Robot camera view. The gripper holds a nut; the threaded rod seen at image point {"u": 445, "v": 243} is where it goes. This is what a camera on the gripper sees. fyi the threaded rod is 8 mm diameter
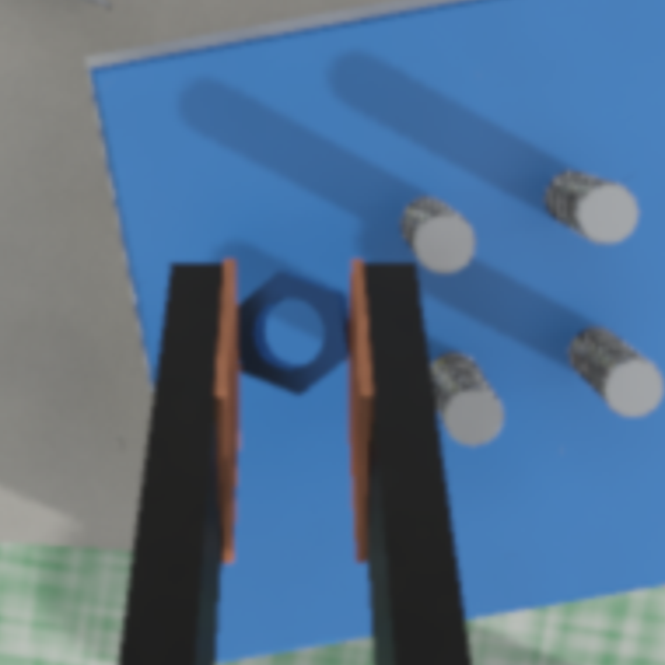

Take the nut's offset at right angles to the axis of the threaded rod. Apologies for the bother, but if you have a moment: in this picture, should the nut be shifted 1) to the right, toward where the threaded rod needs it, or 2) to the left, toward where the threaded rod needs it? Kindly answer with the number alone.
1
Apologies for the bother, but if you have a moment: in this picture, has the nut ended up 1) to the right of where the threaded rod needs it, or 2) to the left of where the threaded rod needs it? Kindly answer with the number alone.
2
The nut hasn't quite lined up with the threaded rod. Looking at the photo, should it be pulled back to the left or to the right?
It should be pulled back to the right.
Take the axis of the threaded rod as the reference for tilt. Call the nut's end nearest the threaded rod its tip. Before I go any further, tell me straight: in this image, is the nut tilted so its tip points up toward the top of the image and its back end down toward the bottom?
No
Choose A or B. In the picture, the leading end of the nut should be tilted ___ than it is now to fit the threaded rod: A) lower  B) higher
B
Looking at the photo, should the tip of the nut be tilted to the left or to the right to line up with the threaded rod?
To the left.
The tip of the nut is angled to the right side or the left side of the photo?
It is angled to the right side.
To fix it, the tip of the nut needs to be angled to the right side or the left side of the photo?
It needs to be angled to the left side.
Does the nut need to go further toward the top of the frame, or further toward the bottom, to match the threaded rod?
Further toward the top
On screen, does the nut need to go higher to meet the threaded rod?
Yes
